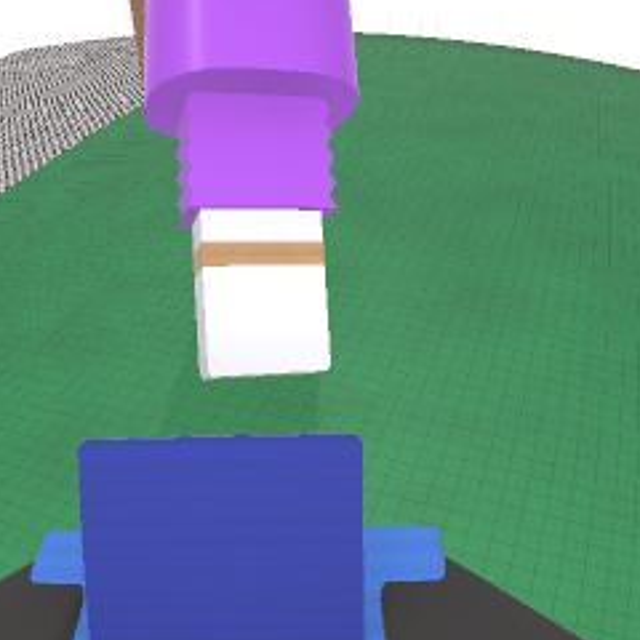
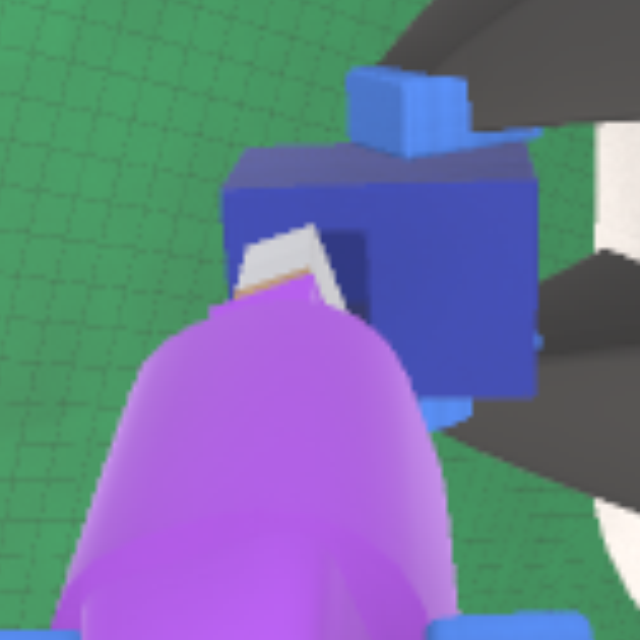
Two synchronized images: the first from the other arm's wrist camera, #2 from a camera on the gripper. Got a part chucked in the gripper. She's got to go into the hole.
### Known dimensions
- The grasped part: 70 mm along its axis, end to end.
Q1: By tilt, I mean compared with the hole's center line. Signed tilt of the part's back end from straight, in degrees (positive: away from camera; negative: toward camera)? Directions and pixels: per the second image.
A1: +2°

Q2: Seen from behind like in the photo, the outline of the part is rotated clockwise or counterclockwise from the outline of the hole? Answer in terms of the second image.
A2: counterclockwise

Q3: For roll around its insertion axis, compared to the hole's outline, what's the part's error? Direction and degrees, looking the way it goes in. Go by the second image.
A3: Counterclockwise 17°

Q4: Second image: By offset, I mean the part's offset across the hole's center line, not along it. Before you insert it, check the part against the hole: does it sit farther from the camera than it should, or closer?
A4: Closer

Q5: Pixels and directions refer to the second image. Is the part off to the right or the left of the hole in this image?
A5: The left

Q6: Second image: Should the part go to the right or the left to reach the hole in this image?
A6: The right

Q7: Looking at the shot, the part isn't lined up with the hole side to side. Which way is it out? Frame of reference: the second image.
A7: Left

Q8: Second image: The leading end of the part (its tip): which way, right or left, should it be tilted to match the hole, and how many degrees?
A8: Right, 3°

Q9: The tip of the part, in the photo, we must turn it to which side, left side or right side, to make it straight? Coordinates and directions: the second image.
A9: right

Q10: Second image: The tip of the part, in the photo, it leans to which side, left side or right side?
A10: left
